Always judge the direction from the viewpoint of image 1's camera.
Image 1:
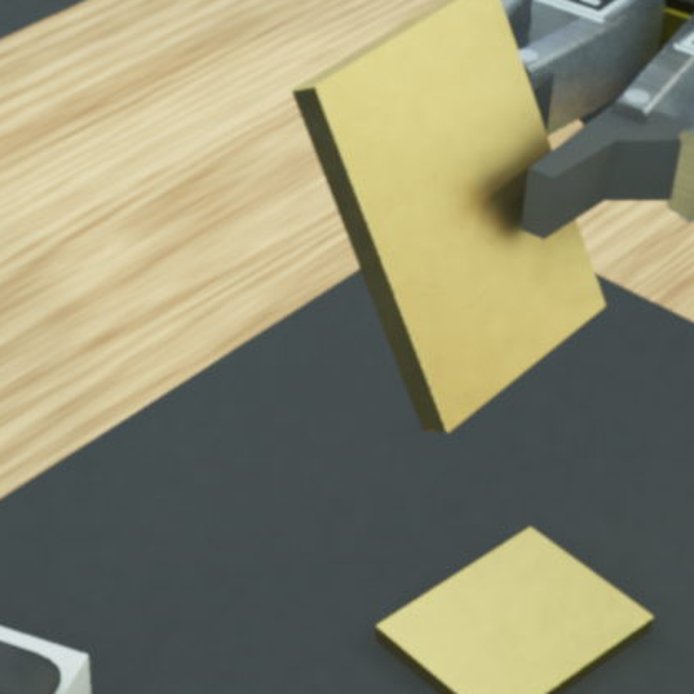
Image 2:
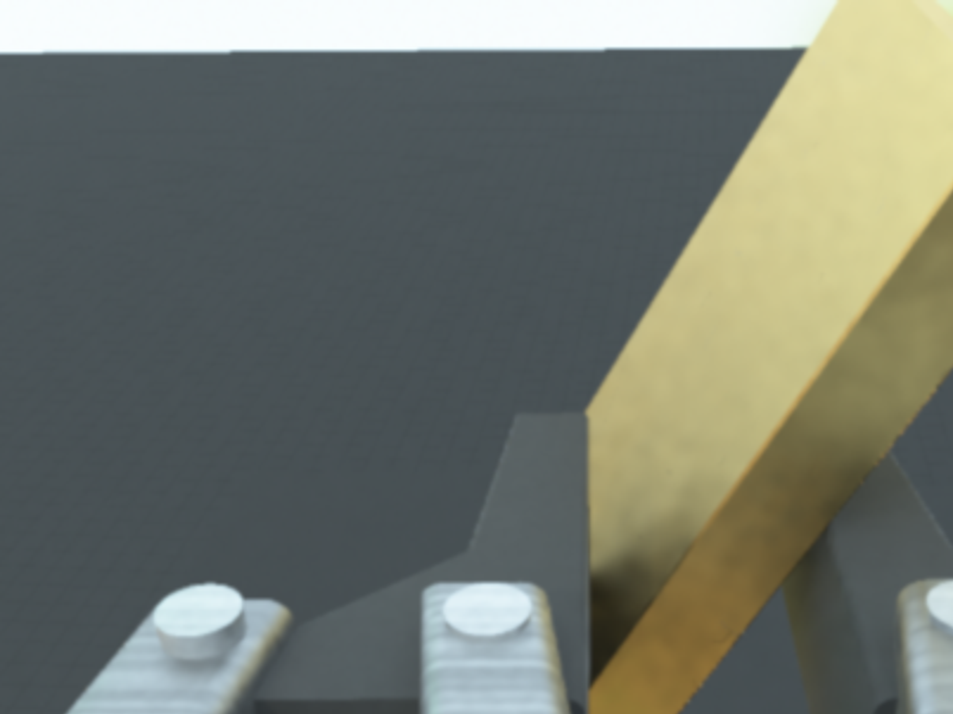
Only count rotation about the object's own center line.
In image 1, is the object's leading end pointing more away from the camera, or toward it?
toward

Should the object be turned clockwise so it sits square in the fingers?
yes
